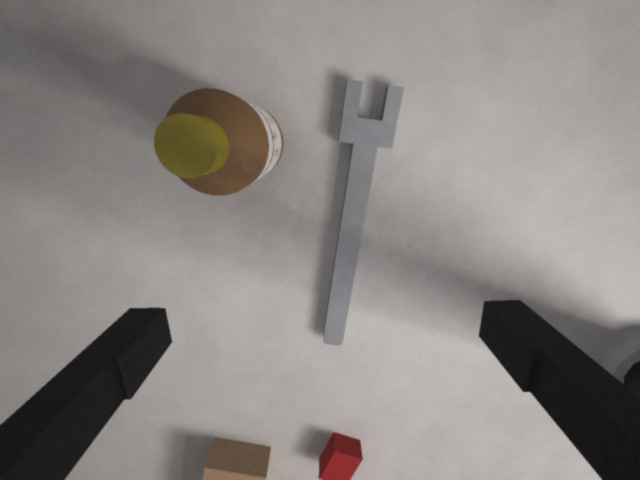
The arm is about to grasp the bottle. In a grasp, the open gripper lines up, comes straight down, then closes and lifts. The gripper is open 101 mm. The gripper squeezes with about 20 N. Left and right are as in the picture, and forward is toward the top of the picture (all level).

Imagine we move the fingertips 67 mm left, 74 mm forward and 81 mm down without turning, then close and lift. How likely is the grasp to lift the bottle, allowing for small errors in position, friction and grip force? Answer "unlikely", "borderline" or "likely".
unlikely
